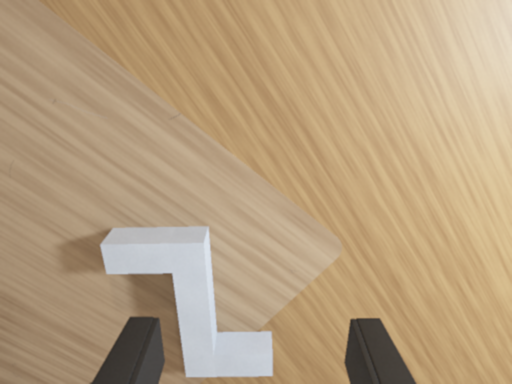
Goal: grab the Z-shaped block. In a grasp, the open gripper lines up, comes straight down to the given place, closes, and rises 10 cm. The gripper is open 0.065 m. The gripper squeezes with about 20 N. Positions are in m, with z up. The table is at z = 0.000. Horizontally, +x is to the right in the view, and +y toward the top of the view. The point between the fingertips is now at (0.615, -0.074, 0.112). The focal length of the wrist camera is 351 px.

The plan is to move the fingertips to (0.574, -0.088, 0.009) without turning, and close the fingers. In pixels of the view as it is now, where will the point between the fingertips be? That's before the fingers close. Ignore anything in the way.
(191, 231)

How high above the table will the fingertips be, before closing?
0.009 m

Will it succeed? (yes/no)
no

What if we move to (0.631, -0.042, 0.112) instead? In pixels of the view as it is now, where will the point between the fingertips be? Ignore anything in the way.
(304, 262)

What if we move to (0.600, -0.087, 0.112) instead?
(213, 366)

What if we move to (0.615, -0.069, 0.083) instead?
(255, 277)

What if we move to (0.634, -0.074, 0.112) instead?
(307, 340)
